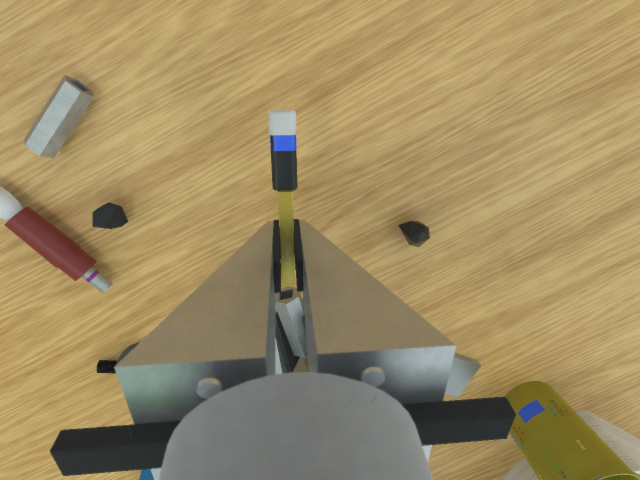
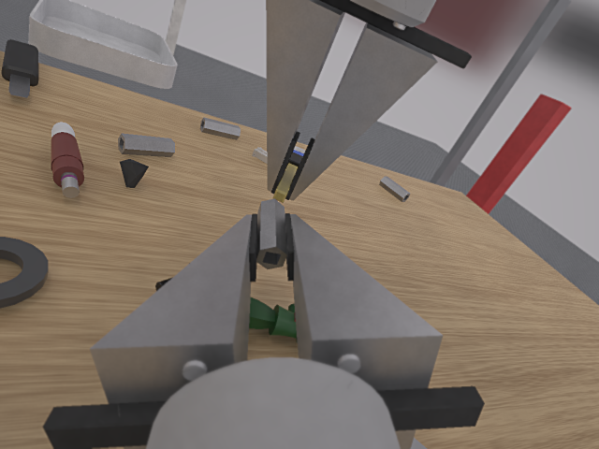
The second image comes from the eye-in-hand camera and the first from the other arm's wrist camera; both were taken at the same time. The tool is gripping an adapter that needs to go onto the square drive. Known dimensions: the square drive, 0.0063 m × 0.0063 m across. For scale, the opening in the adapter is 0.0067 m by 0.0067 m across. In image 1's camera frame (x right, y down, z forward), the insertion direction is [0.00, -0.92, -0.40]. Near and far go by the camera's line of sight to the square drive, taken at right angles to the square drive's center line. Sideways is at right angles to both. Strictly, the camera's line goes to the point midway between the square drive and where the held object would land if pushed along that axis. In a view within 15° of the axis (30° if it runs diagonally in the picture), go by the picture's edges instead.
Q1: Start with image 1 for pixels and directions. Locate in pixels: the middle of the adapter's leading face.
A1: (286, 294)
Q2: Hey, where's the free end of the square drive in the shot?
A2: (288, 281)
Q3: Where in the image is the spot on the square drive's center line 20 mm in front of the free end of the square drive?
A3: (290, 317)
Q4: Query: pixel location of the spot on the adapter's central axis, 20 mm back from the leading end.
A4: (296, 324)
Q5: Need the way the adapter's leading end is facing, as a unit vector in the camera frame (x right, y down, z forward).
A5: [-0.24, -0.84, -0.49]
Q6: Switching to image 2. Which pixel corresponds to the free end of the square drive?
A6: (279, 196)
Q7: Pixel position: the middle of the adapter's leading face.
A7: (271, 209)
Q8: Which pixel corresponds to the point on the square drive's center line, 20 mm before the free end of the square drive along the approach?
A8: (272, 212)
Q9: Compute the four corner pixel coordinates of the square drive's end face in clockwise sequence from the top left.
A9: (276, 190), (285, 194), (282, 202), (273, 198)
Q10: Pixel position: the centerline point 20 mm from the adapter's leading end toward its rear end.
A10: (271, 233)
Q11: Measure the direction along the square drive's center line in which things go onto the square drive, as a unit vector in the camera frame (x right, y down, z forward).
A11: [0.12, -0.46, 0.88]
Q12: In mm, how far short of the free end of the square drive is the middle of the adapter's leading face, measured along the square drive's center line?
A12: 9.5 mm
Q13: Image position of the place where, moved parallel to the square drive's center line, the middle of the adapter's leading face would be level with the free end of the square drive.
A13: (274, 201)
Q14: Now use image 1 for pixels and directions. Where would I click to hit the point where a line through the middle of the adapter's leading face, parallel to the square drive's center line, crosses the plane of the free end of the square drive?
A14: (285, 277)
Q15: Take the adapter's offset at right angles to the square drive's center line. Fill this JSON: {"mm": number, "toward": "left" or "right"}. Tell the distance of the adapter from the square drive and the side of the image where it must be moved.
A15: {"mm": 1.5, "toward": "right"}
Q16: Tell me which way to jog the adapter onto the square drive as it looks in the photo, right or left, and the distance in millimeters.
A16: Right, 1.5 millimeters
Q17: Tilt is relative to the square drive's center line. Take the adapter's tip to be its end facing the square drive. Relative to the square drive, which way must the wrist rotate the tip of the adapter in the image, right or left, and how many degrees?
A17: Right, 14 degrees
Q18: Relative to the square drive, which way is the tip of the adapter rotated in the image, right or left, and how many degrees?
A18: Left, 14 degrees
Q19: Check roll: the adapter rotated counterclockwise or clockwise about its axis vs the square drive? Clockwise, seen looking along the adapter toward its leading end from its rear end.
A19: Counterclockwise
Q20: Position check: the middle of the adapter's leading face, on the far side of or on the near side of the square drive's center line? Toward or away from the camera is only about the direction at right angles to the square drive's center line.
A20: Far side
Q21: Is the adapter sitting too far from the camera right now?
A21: Yes
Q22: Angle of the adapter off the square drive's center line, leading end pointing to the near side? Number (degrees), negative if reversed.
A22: 5
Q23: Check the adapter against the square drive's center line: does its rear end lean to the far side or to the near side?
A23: Far side
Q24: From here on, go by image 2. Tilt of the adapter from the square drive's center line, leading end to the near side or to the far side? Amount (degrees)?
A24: 5° to the near side
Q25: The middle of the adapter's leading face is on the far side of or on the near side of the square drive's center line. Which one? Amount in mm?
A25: 4.2 mm to the far side
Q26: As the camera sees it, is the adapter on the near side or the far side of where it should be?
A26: the far side
